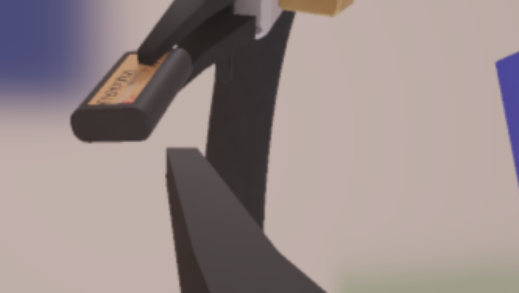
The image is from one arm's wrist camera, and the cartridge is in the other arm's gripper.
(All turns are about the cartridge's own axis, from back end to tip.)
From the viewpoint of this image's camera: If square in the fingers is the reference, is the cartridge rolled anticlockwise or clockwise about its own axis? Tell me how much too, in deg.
Anticlockwise, 9°
